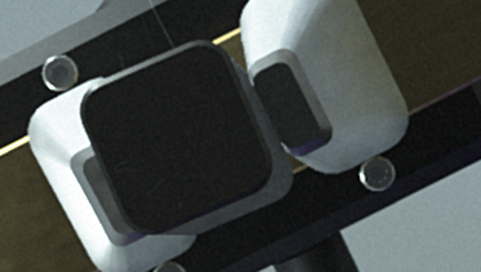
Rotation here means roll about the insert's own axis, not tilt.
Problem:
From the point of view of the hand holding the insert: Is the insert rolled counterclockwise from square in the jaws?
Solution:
Yes
